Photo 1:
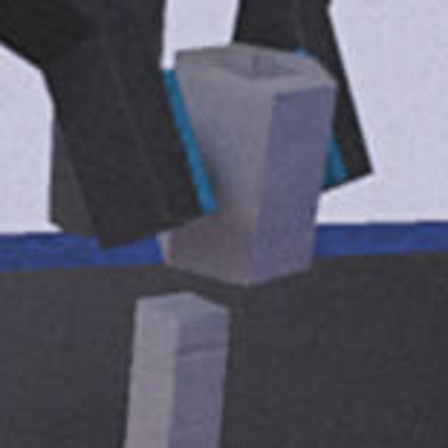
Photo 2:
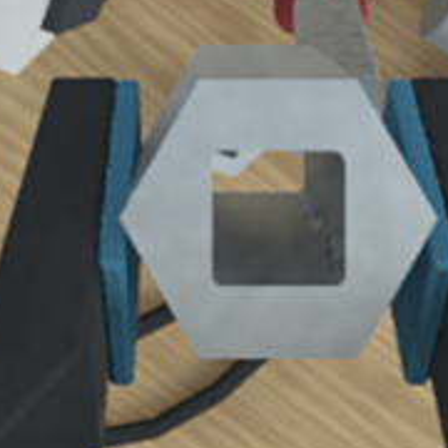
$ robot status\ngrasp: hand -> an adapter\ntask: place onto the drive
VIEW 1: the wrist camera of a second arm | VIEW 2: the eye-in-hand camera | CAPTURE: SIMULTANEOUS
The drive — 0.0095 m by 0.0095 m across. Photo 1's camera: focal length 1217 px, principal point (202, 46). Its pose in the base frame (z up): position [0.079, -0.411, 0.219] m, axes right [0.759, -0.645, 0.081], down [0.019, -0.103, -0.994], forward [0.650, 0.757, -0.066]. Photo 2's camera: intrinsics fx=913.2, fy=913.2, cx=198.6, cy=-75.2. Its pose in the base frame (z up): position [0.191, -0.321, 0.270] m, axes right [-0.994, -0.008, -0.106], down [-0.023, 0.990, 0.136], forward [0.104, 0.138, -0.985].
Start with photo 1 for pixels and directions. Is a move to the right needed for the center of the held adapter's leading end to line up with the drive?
no

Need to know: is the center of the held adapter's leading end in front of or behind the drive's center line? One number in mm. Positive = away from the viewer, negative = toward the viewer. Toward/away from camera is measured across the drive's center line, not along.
6.2

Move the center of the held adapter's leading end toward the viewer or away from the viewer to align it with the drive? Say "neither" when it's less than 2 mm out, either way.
toward

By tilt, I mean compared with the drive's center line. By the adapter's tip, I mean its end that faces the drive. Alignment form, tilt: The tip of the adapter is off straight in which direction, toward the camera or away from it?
The tip is off straight by 11° away from the camera.

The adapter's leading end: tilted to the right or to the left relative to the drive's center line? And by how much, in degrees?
left, 2°
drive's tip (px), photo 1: (183, 305)
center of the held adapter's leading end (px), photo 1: (230, 249)
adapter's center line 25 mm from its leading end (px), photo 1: (252, 81)
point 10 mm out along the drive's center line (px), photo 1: (189, 233)
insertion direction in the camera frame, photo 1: [-0.08, 0.99, 0.07]
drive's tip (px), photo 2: (336, 117)
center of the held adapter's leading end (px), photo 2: (255, 143)
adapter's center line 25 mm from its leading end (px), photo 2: (276, 210)
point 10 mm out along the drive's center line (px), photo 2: (340, 151)
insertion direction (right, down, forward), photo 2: [0.11, -0.14, 0.98]
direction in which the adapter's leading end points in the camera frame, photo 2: [0.00, 0.03, 1.00]
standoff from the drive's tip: 6.9 mm
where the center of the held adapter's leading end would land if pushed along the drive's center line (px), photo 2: (258, 119)
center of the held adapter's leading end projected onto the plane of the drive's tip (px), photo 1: (226, 297)
